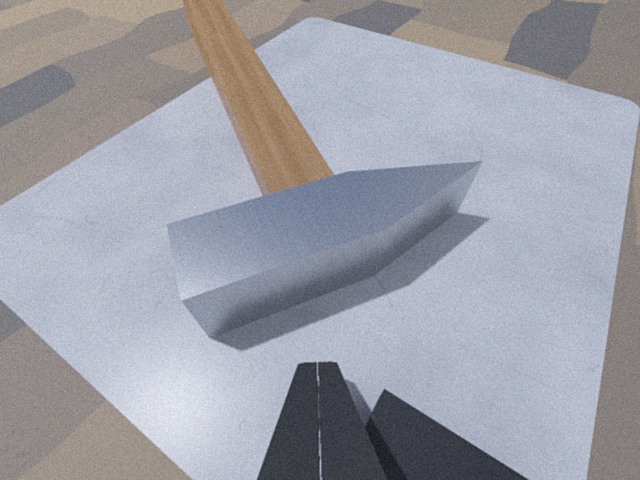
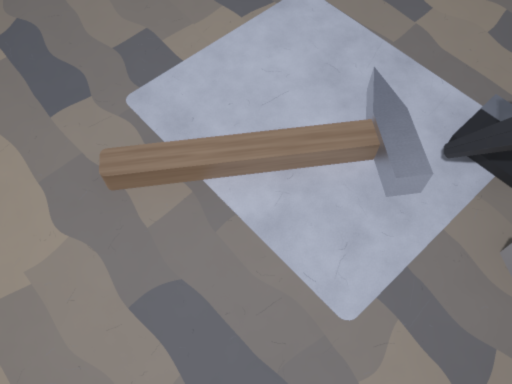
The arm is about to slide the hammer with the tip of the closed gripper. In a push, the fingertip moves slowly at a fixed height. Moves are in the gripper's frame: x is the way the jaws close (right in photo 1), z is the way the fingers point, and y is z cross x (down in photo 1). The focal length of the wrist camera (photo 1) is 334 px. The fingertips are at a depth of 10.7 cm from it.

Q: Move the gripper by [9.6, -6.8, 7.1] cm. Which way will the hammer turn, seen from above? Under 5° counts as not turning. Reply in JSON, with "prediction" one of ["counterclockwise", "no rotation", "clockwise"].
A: {"prediction": "no rotation"}

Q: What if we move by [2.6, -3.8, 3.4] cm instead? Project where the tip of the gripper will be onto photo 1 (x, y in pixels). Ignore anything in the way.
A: [378, 233]
